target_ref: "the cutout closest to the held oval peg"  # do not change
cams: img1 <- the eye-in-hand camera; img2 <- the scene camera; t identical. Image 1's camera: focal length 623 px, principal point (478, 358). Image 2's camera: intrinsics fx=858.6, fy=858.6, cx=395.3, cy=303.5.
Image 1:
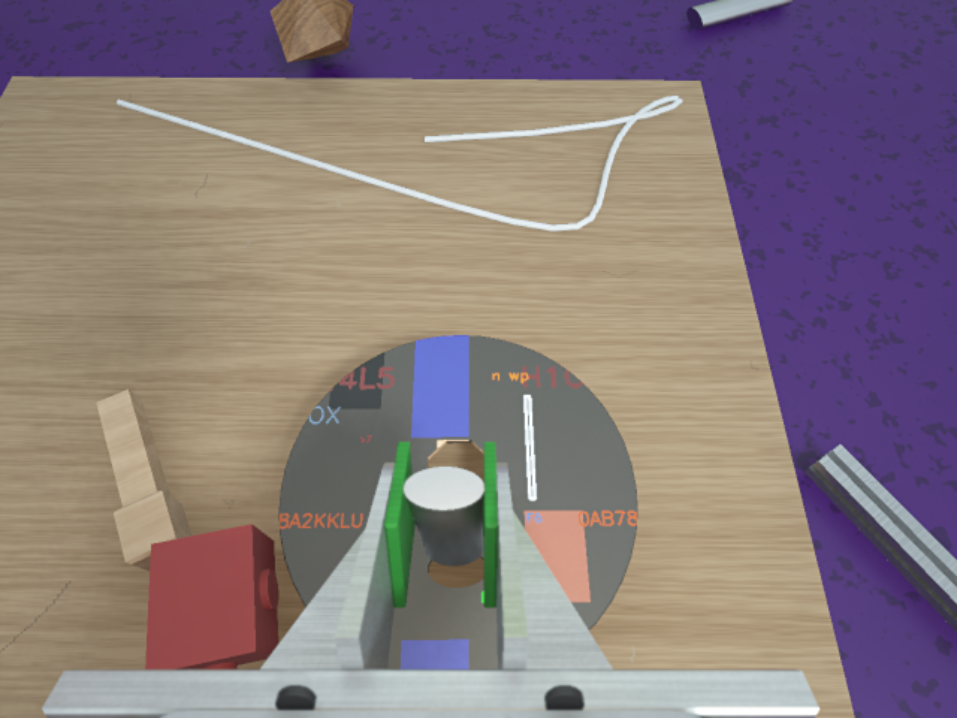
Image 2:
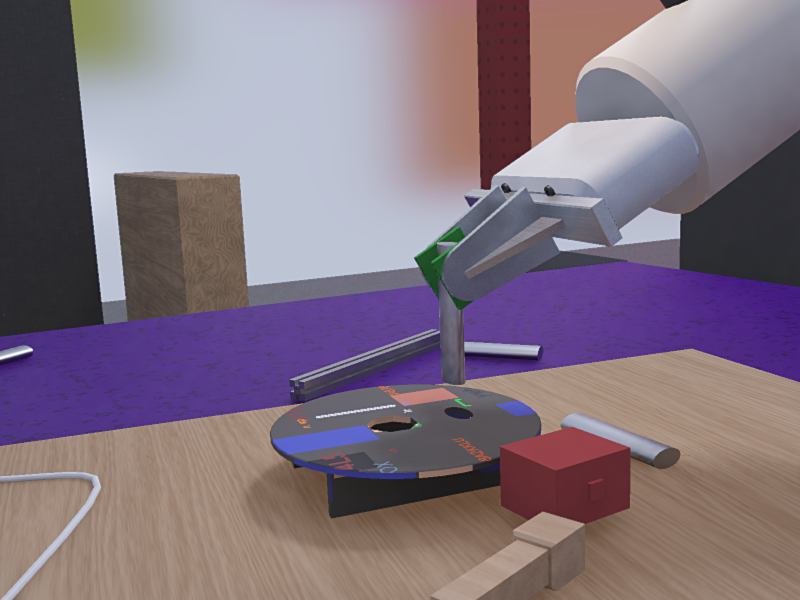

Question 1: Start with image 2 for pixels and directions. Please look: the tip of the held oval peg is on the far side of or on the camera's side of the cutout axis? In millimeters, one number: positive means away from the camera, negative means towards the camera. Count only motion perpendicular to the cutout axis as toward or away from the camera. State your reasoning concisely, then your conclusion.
Leading end at (453, 380), cutout at (458, 412)
Gap along the axis ≈ 13.5 mm
Pushed straight in, it lands at (454, 414)
Its miss has a component of 1.1 px towards the camera
Scale that way ≈ 0.8 px/mm
Offset = 1.1 / 0.8 = 1.4 mm
Answer: -1.4
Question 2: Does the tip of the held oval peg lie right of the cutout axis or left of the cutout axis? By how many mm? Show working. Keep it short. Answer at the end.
Leading end at (453, 380), cutout at (458, 412)
Gap along the axis ≈ 13.5 mm
Pushed straight in, it lands at (454, 414)
Its miss has a component of 4.5 px left
Scale that way ≈ 2.58 px/mm
Offset = 4.5 / 2.58 = 1.7 mm
Answer: left, 1.7 mm
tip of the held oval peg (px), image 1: (454, 550)
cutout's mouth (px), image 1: (457, 568)
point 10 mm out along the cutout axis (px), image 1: (456, 561)
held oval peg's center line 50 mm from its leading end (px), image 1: (444, 492)
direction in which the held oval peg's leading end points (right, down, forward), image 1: [0.00, 0.48, 0.88]
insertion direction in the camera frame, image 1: [0.00, 0.48, 0.88]
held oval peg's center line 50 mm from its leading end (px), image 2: (449, 251)
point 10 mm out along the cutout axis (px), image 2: (457, 388)
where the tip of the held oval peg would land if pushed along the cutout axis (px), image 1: (455, 560)
